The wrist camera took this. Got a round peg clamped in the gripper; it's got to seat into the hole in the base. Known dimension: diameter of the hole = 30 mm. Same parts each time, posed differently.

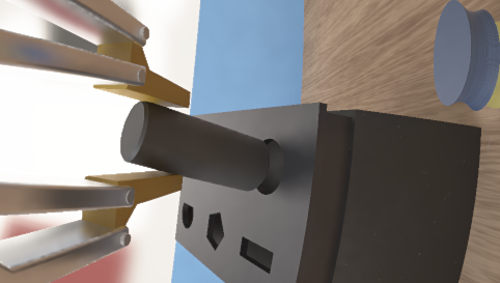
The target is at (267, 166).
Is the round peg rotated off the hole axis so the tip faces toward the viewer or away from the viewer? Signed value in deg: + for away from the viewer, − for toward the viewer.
8
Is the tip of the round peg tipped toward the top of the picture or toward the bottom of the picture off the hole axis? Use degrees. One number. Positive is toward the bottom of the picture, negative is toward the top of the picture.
9
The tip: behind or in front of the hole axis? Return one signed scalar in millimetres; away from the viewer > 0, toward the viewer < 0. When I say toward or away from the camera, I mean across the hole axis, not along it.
3.2
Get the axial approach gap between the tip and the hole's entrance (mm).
7.1 mm

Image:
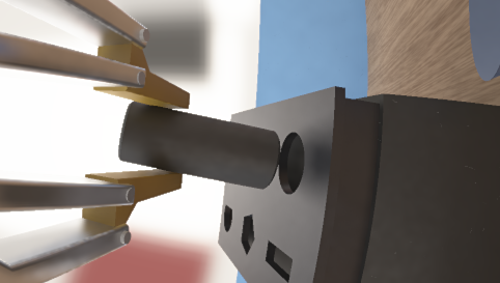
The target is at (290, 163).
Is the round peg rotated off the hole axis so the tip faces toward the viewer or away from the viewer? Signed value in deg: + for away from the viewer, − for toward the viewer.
-3
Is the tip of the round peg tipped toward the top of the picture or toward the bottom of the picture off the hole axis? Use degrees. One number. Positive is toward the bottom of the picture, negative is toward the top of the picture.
7
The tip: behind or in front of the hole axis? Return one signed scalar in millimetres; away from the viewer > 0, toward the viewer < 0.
2.3
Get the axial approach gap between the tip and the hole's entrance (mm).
9.9 mm

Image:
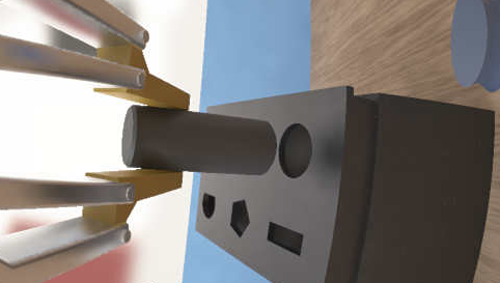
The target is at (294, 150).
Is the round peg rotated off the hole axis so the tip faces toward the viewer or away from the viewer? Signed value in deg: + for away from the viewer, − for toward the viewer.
0
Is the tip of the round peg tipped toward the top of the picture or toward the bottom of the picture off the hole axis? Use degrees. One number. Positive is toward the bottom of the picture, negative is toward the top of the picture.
0
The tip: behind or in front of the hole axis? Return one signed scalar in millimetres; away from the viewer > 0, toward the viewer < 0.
0.0
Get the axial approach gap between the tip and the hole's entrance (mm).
21.0 mm

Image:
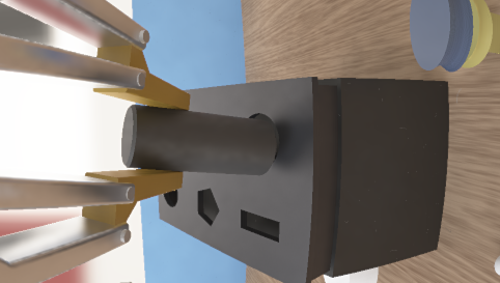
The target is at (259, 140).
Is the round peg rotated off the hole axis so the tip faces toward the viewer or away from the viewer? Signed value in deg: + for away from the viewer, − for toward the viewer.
-10
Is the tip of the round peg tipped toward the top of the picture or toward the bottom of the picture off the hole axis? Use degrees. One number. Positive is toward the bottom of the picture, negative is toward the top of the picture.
10
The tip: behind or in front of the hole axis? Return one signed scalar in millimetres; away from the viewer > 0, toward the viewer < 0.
-8.9
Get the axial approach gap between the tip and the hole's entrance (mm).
6.9 mm

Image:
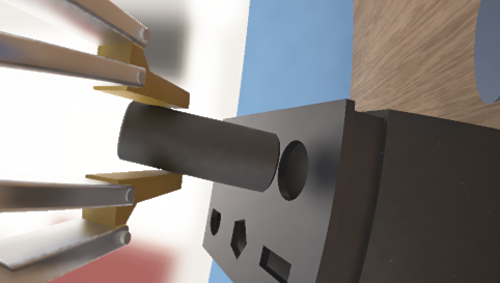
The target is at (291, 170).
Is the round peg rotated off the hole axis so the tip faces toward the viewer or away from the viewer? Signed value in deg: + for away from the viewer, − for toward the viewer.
-10
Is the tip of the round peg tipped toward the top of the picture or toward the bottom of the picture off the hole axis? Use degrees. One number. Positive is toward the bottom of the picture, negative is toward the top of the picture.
4
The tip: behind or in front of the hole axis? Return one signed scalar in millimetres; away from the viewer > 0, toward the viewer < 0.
-1.5
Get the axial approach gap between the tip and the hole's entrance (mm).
13.2 mm

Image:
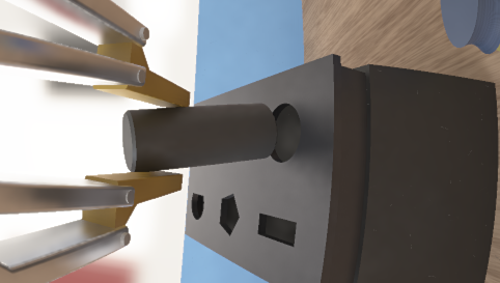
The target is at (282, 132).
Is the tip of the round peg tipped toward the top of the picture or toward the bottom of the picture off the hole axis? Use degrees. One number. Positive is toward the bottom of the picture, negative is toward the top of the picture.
-10
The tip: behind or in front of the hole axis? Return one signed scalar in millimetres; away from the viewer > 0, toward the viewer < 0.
7.2
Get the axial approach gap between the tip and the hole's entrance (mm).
7.0 mm

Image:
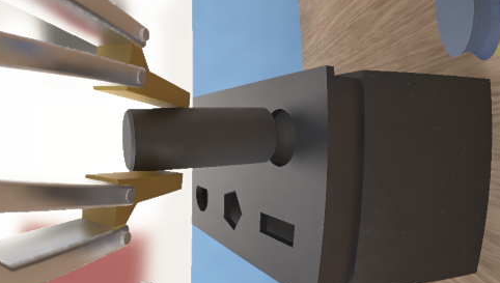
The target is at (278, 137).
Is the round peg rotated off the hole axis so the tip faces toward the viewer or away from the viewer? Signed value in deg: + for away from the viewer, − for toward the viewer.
-1
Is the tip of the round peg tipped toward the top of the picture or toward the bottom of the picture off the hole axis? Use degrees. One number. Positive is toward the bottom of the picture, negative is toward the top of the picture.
-2
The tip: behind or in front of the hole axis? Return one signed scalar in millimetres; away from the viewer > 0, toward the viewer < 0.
1.5
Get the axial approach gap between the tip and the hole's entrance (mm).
8.5 mm

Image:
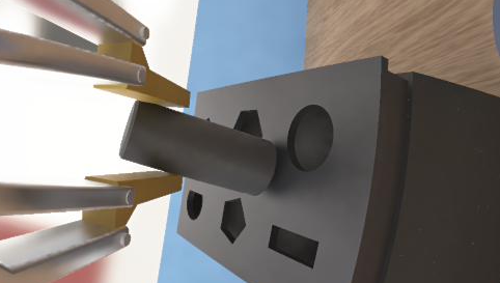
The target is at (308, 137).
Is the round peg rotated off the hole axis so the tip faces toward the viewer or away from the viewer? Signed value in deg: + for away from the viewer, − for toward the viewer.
-10
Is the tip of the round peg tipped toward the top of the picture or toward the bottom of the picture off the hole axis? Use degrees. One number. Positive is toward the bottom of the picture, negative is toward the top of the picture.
8
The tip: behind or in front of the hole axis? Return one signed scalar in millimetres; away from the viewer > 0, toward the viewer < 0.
26.2
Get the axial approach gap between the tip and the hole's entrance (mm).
3.1 mm
